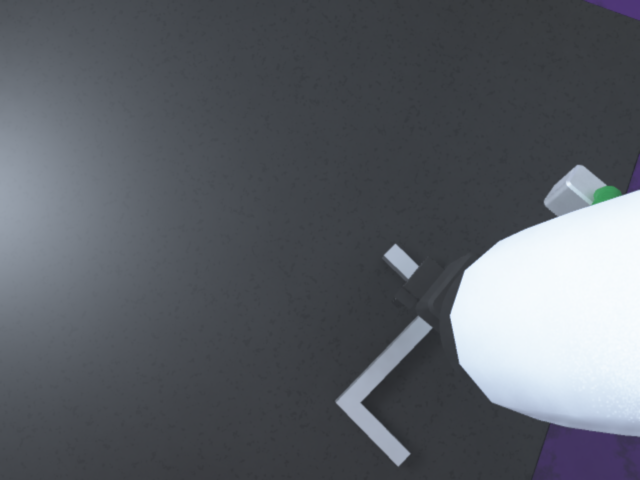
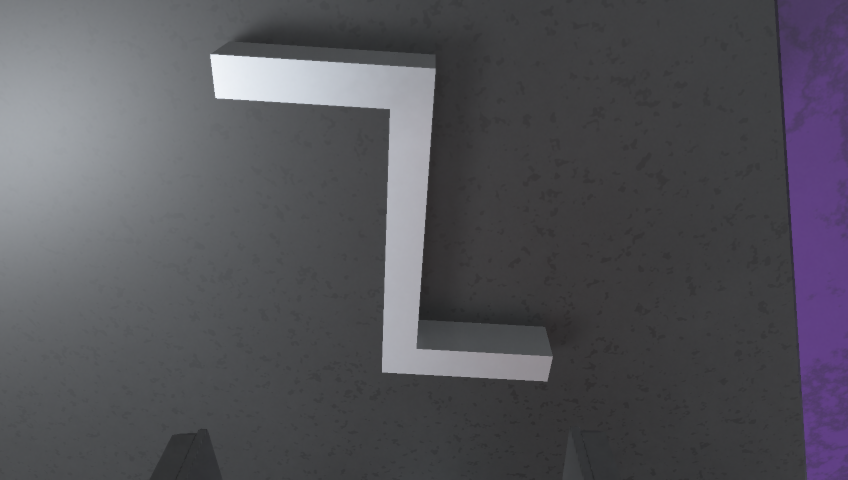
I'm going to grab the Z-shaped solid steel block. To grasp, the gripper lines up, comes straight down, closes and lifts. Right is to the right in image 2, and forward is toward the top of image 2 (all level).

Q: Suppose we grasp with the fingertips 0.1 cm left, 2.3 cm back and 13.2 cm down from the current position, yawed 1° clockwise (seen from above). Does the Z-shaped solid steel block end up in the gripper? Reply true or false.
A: true
